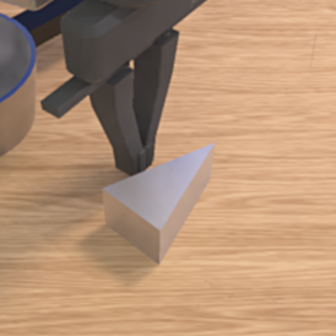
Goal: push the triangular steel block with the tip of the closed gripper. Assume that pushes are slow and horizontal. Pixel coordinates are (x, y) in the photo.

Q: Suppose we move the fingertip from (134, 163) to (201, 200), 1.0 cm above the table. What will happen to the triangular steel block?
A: It slides, and turns clockwise by about 45° (seen from above).
